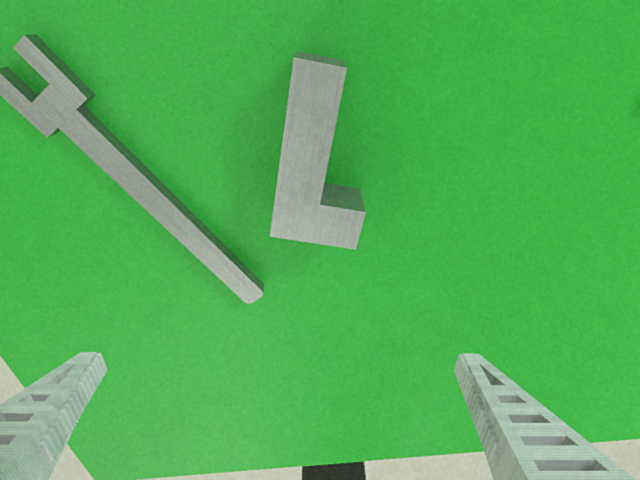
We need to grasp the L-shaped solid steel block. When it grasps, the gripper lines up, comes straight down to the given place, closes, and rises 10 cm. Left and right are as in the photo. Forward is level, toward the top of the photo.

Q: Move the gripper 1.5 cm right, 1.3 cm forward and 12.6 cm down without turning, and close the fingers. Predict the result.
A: It's held firmly, and lifts cleanly.

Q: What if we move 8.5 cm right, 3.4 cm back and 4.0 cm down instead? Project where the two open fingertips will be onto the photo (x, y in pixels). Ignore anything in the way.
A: [373, 343] and [613, 344]

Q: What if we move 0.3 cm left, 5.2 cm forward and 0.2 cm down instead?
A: [33, 190] and [480, 193]

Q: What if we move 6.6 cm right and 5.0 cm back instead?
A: [329, 460] and [615, 460]

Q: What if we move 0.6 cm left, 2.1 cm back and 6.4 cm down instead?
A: [169, 286] and [391, 287]
